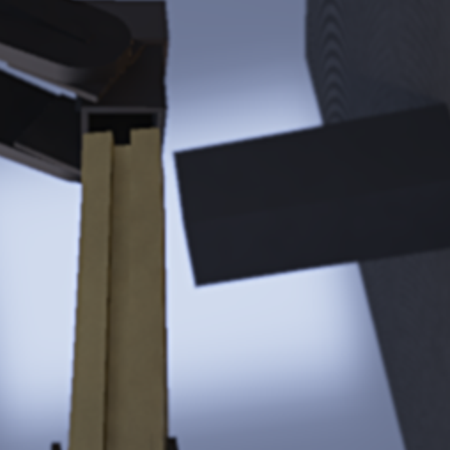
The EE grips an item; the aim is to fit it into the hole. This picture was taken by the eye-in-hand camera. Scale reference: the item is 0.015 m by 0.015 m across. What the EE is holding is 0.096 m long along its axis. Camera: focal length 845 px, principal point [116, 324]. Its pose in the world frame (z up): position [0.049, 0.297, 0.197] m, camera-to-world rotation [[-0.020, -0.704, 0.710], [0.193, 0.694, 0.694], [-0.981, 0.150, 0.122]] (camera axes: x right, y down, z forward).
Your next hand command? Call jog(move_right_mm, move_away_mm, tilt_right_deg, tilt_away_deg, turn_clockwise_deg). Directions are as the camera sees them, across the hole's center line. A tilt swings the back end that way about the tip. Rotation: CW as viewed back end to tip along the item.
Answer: jog(-0.4, 6.8, 2, -5, 9)
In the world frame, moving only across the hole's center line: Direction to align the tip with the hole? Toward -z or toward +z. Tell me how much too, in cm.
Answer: +z, 0.1 cm
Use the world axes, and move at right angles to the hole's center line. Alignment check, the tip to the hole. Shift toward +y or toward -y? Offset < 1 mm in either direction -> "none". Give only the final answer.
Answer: +y
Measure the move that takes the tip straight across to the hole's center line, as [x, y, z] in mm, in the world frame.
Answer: [1.1, 6.6, 1.5]
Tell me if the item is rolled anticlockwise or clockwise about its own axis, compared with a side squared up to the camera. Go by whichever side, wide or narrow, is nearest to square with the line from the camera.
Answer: Anticlockwise
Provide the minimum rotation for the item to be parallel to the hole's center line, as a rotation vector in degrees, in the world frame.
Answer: [0, -3, 5]
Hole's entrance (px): [123, 140]
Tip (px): [125, 156]
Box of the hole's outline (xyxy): [87, 112, 161, 166]
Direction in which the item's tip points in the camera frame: [0.02, -0.86, 0.51]
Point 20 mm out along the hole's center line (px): [125, 206]
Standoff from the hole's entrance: 1.3 cm
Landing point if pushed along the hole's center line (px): [124, 115]
